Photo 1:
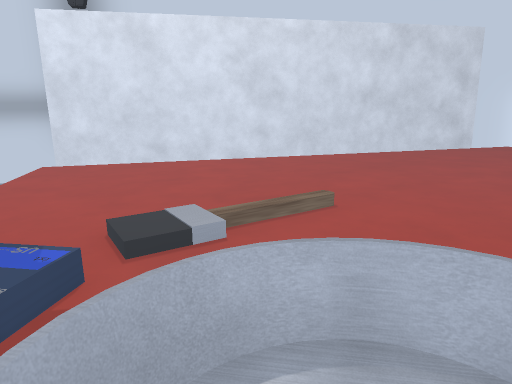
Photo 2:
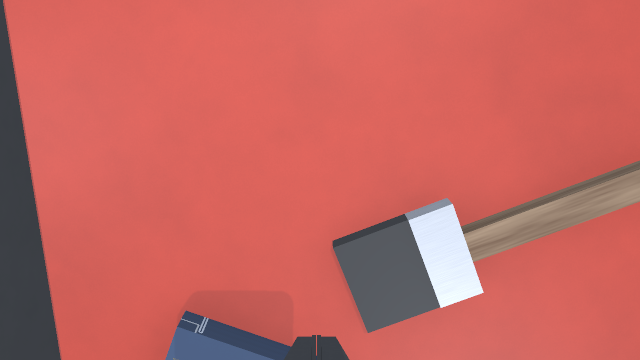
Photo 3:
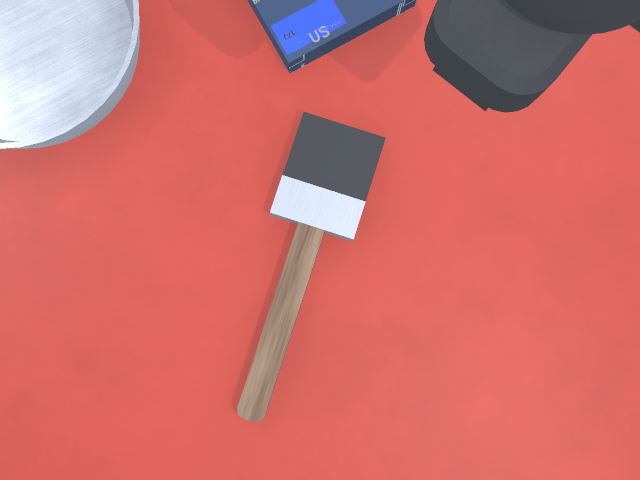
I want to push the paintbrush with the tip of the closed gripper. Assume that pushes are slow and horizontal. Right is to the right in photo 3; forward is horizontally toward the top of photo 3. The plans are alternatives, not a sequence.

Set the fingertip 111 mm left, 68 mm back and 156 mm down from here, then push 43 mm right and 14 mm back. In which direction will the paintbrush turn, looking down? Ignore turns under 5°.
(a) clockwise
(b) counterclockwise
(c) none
b

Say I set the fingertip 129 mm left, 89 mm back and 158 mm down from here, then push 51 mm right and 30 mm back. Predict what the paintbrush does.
It slides, and turns counterclockwise by about 20° (seen from above).

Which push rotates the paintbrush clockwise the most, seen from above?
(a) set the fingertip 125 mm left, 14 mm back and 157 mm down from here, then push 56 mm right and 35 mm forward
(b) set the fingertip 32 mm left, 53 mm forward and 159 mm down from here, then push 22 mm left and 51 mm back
(a)

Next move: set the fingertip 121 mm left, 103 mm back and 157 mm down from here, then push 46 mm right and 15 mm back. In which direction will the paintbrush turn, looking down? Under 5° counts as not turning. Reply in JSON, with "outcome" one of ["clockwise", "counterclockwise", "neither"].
{"outcome": "counterclockwise"}

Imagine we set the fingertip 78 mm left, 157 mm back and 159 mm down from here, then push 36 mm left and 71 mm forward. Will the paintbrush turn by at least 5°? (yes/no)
yes

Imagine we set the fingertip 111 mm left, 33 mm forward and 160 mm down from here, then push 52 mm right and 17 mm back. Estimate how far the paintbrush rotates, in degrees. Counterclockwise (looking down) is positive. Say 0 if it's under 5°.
-13

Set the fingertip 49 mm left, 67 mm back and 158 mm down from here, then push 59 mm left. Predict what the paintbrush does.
It slides, and turns clockwise by about 25° (seen from above).

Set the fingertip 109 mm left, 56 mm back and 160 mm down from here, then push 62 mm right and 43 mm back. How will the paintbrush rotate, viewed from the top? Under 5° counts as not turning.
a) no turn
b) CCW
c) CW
b

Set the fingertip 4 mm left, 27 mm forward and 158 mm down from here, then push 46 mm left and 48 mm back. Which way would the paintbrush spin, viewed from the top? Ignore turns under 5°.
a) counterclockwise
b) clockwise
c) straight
a

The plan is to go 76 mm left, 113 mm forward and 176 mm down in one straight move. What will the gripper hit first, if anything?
The deck of cards

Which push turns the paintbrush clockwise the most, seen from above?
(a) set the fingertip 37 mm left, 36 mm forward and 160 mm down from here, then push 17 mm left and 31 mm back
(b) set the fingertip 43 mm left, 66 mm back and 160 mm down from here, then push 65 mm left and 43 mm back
(b)
